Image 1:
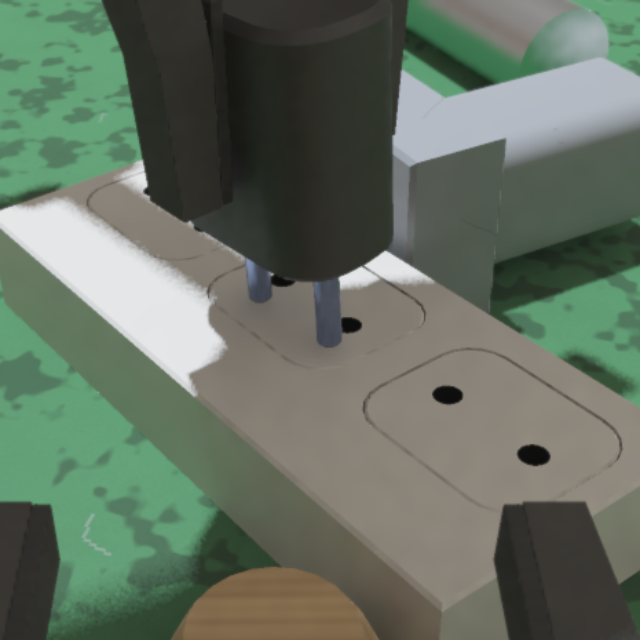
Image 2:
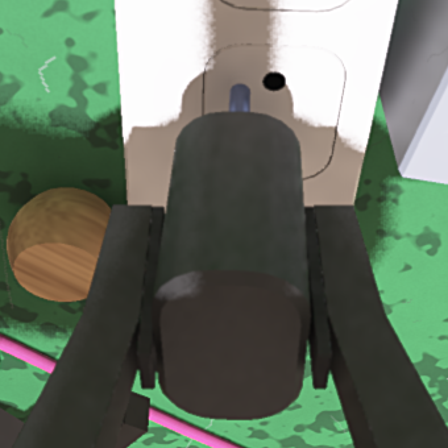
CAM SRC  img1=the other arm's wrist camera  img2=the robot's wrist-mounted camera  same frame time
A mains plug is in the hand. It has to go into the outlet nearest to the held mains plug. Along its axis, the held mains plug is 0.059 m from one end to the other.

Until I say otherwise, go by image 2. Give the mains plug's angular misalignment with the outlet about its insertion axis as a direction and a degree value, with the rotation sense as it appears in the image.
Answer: anticlockwise 2 deg
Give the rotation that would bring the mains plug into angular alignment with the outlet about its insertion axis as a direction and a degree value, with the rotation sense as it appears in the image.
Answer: clockwise 2 deg
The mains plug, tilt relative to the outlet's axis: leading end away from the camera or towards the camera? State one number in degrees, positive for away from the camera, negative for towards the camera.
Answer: 1
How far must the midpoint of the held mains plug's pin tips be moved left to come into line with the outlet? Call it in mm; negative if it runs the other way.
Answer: -6.8
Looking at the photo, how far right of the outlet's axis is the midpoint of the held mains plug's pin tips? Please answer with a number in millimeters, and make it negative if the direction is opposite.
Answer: -6.8
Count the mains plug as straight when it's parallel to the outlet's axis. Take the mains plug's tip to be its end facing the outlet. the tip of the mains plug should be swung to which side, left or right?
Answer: left
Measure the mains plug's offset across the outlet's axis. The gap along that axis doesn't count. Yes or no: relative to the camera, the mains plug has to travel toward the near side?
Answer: Yes
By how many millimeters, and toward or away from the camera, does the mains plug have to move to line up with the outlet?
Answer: 1.8 mm toward the camera.
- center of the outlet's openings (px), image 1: (314, 301)
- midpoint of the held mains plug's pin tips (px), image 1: (294, 319)
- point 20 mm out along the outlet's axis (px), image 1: (313, 203)
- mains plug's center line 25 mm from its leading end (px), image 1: (284, 194)
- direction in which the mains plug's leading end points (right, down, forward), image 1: [0.08, 0.77, 0.64]
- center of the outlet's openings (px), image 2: (270, 117)
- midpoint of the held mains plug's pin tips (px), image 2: (239, 126)
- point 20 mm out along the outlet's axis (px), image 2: (275, 181)
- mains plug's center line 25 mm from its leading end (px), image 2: (236, 206)
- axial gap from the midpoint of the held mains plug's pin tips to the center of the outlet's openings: 0.4 mm
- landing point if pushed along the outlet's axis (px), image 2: (239, 125)
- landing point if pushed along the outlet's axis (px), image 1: (294, 321)
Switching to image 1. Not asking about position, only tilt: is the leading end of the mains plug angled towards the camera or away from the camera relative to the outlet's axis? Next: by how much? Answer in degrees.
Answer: 1° away
